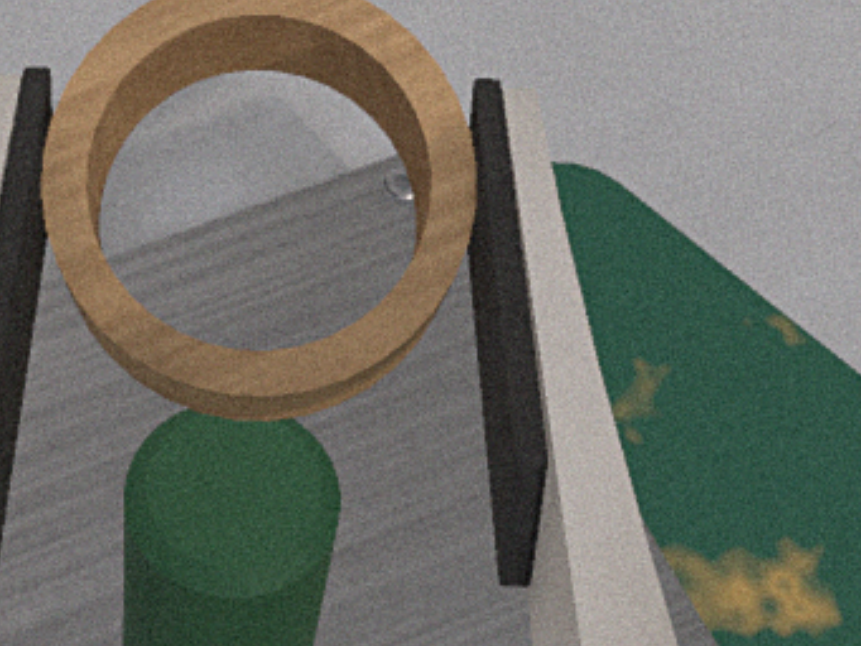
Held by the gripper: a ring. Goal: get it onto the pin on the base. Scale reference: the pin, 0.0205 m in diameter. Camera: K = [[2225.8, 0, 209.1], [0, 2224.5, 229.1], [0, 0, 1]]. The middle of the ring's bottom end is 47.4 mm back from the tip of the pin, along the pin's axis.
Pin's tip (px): (233, 487)
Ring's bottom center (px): (257, 222)
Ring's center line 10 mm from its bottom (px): (258, 193)
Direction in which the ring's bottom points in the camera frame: [0.02, 0.20, 0.98]
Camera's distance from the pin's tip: 20.9 cm
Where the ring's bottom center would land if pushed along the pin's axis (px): (230, 494)
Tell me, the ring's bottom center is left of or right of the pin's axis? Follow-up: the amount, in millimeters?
Left, 0.2 mm
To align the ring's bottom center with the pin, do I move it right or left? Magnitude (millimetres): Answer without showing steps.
Right, 0.2 mm
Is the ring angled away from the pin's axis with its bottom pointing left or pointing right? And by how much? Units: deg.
Right, 1°
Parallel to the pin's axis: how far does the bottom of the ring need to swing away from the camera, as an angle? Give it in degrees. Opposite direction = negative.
-21
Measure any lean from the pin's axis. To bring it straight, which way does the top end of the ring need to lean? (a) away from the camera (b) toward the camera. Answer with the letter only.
a
